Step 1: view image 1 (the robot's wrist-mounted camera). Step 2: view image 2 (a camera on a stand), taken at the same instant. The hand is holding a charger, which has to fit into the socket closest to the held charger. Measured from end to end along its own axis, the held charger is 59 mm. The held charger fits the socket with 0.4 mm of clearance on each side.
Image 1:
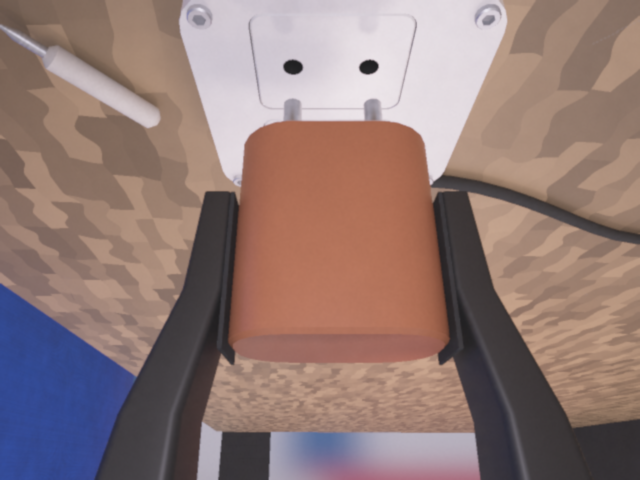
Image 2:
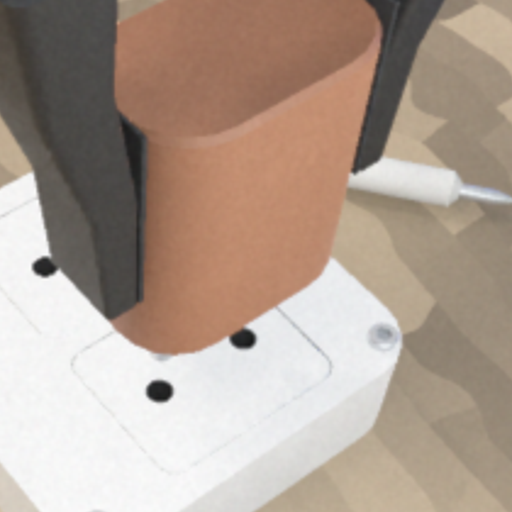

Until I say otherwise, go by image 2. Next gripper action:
It's lined up and straight, so push it straight in.
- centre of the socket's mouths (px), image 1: [331, 67]
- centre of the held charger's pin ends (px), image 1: [332, 103]
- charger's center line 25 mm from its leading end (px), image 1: [334, 192]
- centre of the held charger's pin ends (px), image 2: [205, 325]
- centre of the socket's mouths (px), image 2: [202, 364]
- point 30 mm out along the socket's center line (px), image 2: [213, 253]
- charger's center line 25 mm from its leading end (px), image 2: [216, 224]
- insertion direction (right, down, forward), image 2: [-0.02, 0.51, 0.86]
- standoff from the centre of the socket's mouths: 12 mm
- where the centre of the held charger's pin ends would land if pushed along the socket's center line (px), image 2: [201, 365]
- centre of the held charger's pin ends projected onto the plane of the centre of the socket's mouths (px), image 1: [331, 66]
